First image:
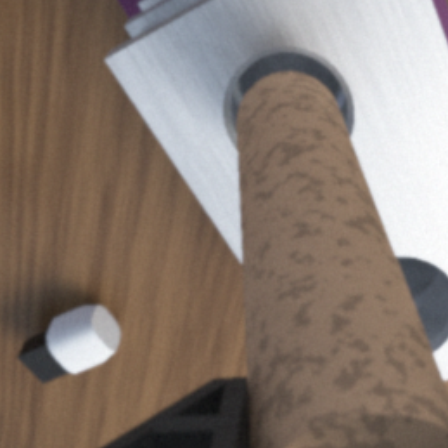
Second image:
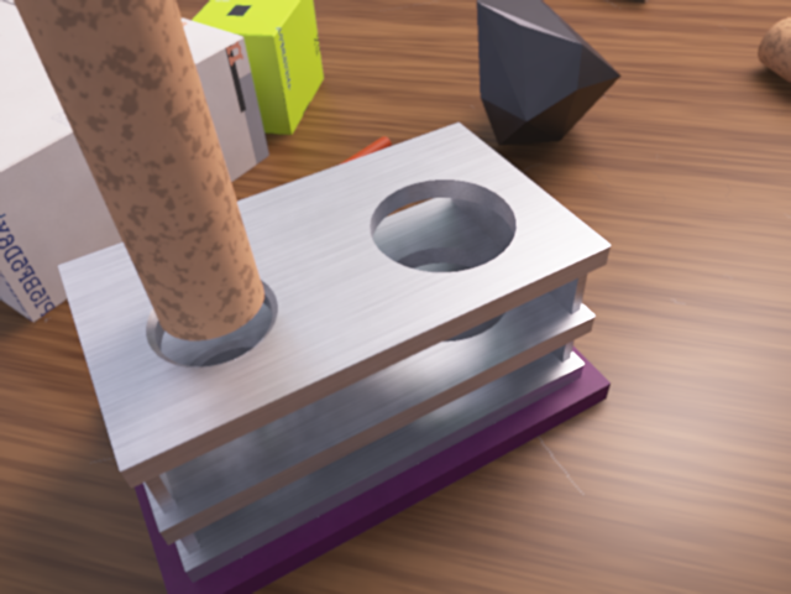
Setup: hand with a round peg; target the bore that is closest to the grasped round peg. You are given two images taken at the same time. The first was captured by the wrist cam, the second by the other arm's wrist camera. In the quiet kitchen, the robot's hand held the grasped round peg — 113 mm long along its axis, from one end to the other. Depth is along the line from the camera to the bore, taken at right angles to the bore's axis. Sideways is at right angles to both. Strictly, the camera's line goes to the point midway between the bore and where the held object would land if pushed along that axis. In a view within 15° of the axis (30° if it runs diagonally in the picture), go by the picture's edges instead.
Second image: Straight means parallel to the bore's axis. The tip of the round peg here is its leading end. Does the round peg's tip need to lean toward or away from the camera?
It needs to lean away from the camera.
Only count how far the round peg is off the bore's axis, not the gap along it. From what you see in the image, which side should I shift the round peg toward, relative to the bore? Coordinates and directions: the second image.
The left
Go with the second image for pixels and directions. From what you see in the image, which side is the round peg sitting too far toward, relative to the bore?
The right
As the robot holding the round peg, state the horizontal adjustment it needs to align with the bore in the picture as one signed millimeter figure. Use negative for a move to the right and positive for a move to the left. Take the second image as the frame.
+1 mm
